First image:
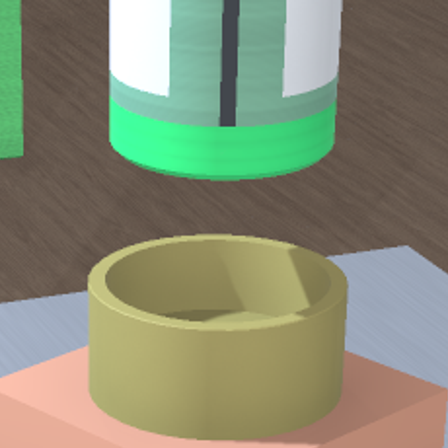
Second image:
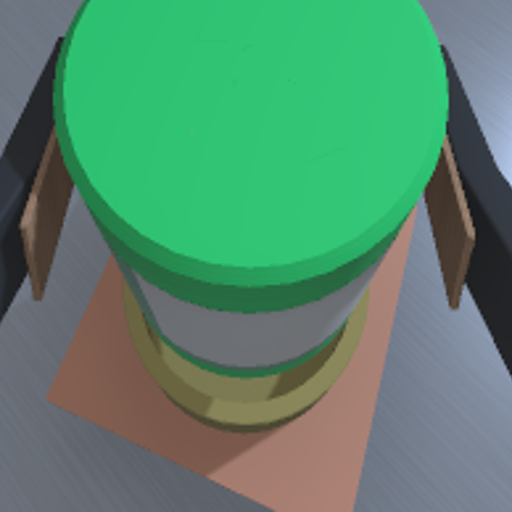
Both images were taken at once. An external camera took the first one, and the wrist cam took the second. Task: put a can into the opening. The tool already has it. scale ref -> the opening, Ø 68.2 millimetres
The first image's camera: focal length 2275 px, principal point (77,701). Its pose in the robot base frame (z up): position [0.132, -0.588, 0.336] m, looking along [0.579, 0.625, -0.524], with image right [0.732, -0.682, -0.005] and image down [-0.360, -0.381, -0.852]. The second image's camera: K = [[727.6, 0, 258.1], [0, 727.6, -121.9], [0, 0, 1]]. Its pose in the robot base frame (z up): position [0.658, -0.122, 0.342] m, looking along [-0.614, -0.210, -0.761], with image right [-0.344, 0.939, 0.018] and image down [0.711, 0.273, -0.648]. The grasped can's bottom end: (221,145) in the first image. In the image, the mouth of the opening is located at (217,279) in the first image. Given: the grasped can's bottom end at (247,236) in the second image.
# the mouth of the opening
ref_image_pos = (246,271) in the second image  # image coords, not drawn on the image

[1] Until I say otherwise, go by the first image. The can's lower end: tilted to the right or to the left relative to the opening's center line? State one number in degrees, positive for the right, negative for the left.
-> 0.0
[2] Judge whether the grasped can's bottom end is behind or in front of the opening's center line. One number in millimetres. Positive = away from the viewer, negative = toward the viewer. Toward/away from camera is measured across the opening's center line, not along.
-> 0.1
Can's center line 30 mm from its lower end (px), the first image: (224,42)
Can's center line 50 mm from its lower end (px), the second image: (249,175)
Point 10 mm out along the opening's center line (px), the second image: (246,264)
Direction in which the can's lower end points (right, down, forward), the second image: [-0.02, 0.65, 0.76]
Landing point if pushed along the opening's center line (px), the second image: (246,271)
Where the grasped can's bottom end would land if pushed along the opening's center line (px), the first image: (217,279)
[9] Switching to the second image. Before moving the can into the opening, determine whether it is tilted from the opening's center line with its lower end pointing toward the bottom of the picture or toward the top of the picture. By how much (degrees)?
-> 0.0°
